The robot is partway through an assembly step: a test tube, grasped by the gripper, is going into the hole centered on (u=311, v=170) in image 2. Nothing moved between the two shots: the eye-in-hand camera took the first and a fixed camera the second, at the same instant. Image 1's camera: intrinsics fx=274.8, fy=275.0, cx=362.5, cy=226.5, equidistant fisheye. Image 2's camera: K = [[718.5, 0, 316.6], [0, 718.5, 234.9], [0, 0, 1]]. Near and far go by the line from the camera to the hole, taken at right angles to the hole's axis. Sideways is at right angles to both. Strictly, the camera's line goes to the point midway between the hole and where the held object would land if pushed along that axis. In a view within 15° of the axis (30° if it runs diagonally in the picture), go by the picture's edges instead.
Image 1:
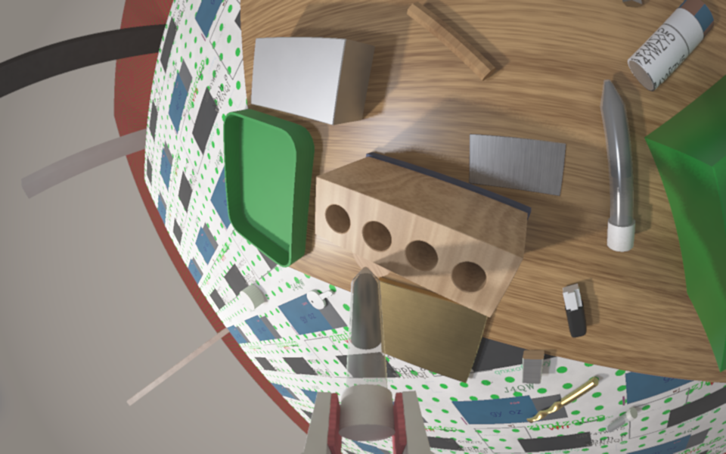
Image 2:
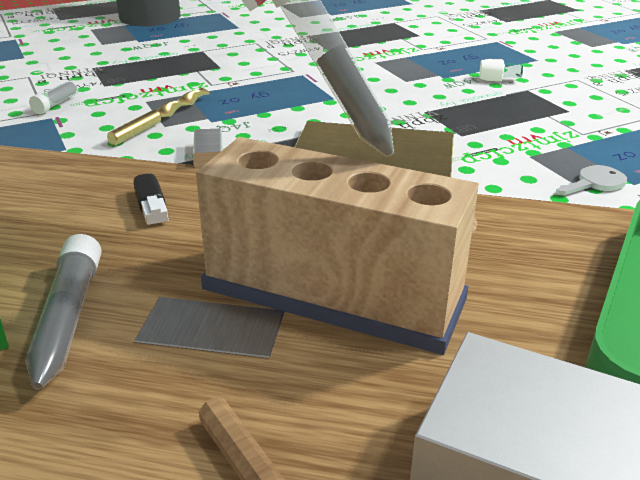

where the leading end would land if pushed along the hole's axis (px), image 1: (368, 266)
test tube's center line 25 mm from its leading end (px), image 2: (361, 106)
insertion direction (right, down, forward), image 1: [0.54, -0.40, 0.74]
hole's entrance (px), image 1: (421, 256)
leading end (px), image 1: (365, 269)
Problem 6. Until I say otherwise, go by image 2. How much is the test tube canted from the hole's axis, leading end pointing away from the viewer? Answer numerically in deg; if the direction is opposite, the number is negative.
-7
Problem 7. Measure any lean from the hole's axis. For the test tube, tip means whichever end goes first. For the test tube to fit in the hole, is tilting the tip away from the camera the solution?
Yes
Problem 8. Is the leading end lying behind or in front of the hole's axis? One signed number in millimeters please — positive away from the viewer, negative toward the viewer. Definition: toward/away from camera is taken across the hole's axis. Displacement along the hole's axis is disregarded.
11.3
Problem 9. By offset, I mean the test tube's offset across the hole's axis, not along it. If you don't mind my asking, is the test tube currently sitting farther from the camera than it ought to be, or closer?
farther
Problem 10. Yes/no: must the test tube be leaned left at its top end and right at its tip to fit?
no
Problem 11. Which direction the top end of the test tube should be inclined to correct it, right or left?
It should be inclined to the right.
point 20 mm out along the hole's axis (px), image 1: (403, 278)
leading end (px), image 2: (390, 154)
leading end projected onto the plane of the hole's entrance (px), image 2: (389, 160)
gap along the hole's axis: 2.9 mm
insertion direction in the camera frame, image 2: [0.00, 0.84, 0.54]
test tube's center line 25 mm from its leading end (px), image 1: (365, 299)
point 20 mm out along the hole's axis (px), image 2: (311, 127)
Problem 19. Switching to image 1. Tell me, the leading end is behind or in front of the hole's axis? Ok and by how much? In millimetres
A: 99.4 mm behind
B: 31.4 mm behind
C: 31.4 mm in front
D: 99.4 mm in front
B
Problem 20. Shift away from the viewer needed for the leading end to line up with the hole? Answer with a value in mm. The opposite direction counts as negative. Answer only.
-31.4
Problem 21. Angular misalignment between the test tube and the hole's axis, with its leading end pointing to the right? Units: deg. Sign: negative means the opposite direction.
-27
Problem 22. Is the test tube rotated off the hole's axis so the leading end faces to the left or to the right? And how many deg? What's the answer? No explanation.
27° left
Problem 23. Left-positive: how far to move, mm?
-16.9 mm
